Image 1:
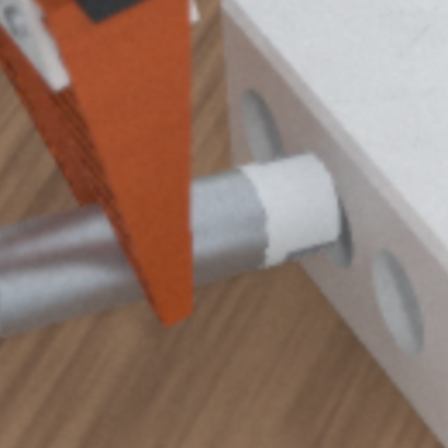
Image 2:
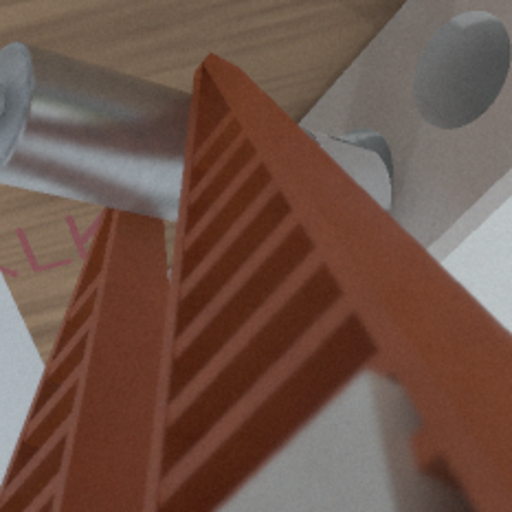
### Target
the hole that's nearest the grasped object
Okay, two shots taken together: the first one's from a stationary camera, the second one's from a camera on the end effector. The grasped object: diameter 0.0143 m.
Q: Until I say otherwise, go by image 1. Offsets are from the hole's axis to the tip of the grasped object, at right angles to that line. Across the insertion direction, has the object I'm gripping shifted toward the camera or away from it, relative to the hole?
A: It has shifted toward the camera.
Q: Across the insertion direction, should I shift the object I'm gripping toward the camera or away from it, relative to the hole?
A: I should shift it away from the camera.
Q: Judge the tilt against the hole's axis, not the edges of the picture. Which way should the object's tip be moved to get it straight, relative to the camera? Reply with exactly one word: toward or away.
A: toward
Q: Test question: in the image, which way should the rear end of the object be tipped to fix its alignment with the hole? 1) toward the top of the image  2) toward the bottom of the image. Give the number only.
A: 2
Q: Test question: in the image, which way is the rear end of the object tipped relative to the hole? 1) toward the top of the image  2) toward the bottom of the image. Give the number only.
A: 1
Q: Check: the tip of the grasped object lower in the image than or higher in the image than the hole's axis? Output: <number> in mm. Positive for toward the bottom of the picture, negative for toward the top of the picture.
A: -3
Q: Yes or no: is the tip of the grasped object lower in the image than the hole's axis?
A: No
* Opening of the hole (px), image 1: [328, 217]
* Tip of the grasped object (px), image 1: [318, 200]
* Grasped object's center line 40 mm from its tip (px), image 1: [48, 269]
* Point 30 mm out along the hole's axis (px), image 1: [128, 286]
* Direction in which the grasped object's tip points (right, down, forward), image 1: [0.81, -0.18, 0.55]
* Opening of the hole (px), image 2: [350, 184]
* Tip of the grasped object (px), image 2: [351, 201]
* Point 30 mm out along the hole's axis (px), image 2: [161, 108]
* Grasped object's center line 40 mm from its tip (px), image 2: [81, 130]
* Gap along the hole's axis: 1 mm
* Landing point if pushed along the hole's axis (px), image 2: [359, 204]
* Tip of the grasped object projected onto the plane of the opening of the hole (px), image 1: [327, 197]
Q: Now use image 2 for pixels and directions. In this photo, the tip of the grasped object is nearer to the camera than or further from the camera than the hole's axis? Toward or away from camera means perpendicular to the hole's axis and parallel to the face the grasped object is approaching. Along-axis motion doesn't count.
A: Nearer
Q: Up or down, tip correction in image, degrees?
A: Down 4.8°
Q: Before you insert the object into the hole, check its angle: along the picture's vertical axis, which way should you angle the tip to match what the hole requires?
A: Down
